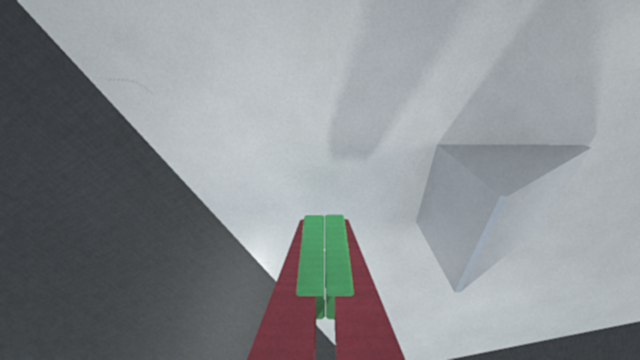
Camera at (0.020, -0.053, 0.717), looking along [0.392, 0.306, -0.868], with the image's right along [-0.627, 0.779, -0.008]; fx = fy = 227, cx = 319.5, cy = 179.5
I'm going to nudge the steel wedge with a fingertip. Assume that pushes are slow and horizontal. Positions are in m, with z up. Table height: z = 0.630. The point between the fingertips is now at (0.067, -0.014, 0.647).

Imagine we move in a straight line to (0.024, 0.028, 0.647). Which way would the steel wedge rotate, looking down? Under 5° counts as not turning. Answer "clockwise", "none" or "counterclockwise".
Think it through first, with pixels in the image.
The push goes from (324, 225) to (478, 213).
In the image, it goes mostly right.
The center of mass is at (491, 204). Projected to the push's height, it's at (498, 210).
The push's line passes through the center of mass.
Pushing right, through the center of mass, slides it with almost no turn.
Answer: none
